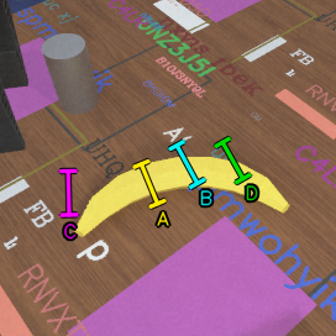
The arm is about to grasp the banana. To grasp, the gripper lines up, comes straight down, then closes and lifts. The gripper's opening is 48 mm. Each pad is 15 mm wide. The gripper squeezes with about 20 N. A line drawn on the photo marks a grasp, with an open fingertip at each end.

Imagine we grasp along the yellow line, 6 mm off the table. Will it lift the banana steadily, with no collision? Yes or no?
Yes
